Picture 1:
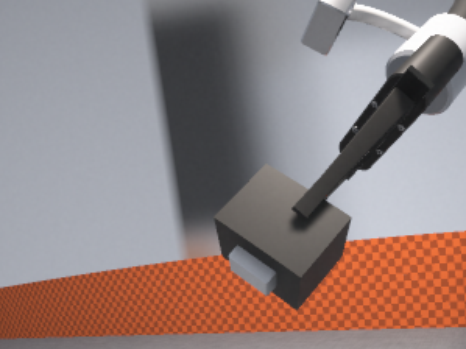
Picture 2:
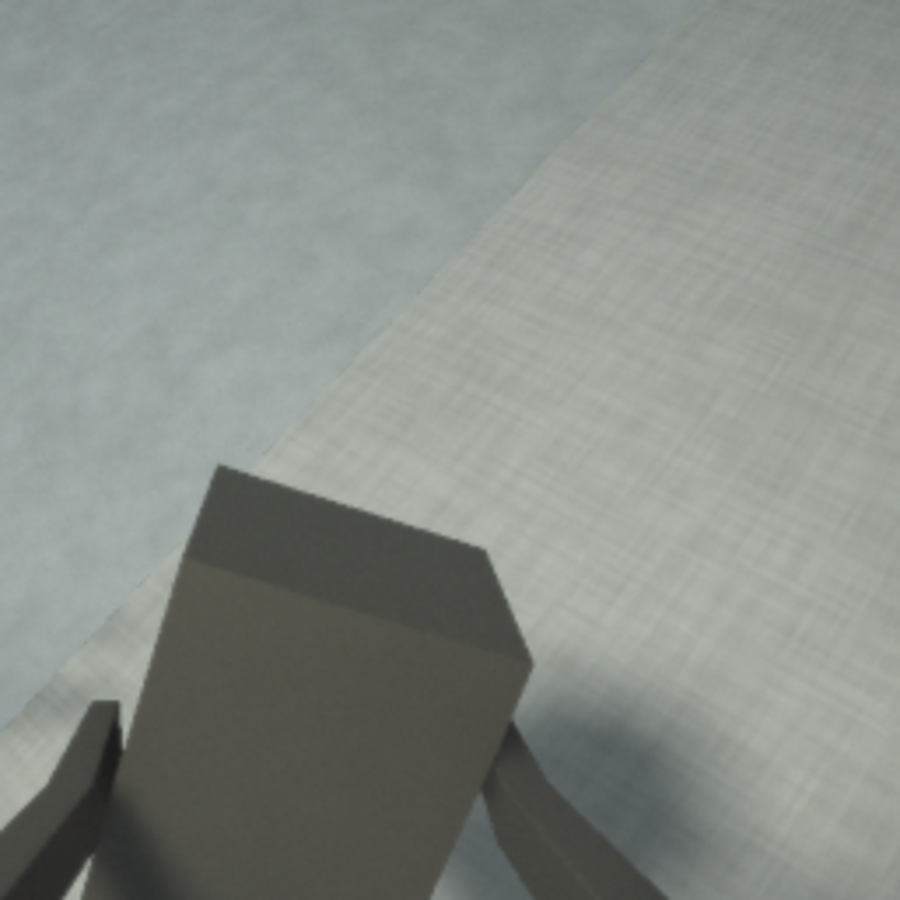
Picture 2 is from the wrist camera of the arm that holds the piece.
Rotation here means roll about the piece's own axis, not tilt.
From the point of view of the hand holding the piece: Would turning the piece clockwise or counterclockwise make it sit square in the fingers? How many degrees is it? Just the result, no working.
Counterclockwise, 18.0°
